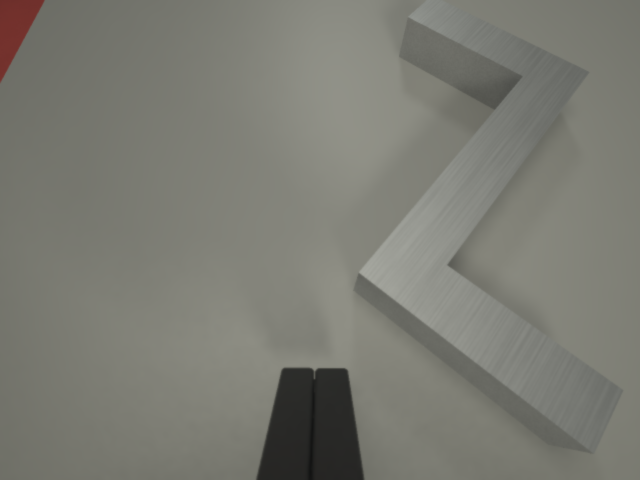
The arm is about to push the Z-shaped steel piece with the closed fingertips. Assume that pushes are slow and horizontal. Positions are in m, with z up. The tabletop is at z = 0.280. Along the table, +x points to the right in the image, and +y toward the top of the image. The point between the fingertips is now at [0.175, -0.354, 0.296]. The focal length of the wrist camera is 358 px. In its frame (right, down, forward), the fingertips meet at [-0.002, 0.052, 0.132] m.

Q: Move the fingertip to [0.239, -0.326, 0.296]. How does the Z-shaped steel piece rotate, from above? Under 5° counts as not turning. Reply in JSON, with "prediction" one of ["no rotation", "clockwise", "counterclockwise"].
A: {"prediction": "counterclockwise"}
